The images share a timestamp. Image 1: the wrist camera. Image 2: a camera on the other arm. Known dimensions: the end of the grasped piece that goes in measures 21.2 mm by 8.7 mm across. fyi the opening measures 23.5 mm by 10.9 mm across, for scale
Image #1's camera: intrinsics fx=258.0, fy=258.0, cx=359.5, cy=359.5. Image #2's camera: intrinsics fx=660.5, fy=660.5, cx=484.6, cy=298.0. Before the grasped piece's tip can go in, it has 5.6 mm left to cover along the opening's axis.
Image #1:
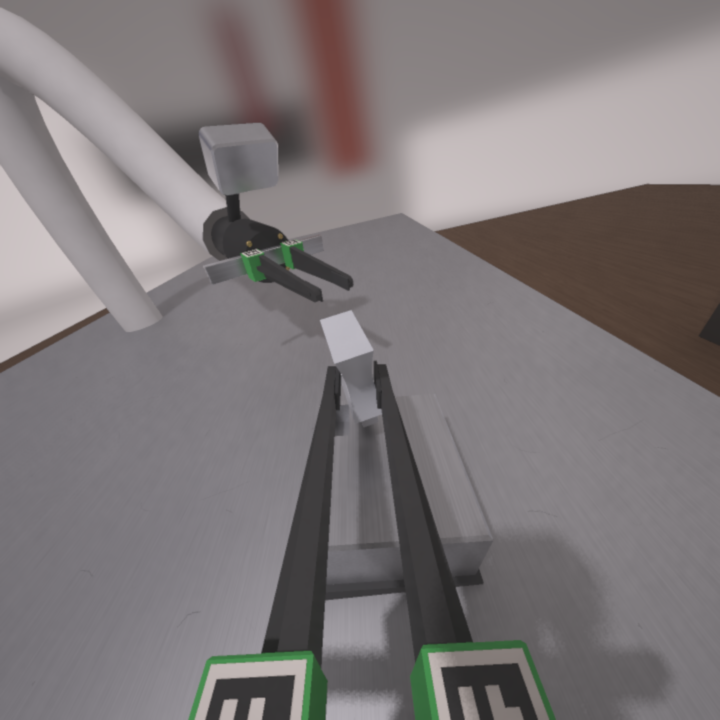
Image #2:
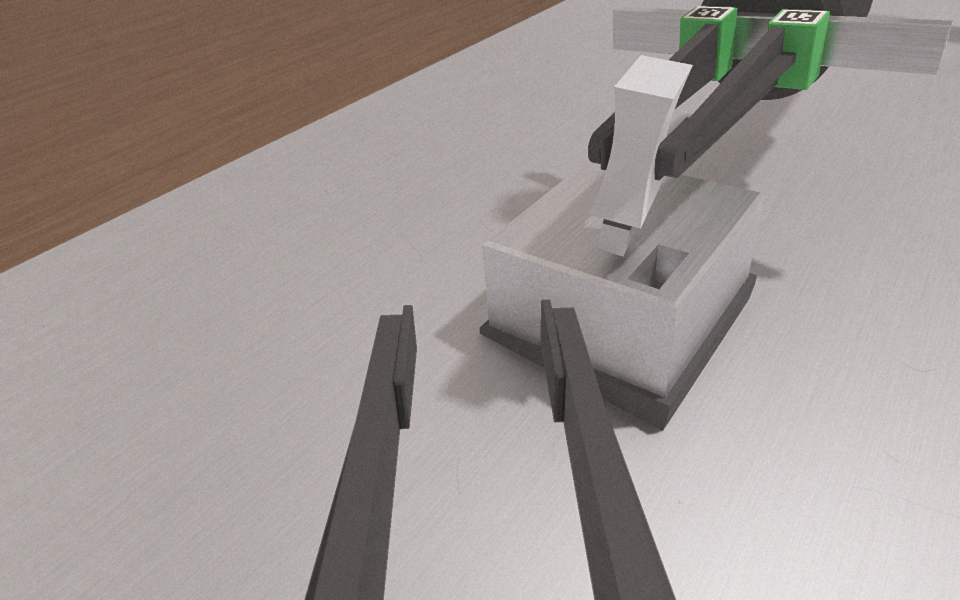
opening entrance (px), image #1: [340, 419]
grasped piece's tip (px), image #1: [365, 410]
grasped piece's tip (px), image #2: [617, 238]

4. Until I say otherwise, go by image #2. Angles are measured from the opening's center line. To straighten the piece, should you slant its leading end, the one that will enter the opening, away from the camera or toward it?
away

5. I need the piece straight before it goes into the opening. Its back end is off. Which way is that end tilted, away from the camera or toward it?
Away from the camera.

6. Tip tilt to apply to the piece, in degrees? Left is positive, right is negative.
-8°

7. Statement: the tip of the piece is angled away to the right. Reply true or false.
false
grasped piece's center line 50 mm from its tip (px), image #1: [345, 340]

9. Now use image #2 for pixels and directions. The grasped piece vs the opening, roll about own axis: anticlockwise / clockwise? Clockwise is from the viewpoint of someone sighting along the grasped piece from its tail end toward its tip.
anticlockwise

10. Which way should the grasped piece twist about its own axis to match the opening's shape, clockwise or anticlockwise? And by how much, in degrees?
clockwise, 13°
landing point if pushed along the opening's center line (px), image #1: [366, 417]
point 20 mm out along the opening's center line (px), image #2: [664, 211]
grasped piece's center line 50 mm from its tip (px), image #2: [652, 89]
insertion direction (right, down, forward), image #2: [0.07, 0.79, 0.60]
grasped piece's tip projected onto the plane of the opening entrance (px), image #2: [617, 252]
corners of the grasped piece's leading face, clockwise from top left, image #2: [613, 222], [636, 228], [623, 256], [598, 249]
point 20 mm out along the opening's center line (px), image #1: [335, 393]

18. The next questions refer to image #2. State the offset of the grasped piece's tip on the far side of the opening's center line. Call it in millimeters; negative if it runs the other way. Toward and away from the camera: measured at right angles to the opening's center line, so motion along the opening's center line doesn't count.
6.1

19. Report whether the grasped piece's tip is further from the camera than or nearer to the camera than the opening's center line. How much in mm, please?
further, 6.1 mm
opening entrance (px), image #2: [658, 265]

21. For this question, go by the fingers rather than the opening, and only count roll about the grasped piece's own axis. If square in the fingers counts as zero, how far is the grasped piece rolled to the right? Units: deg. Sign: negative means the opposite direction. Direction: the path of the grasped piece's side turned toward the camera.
14
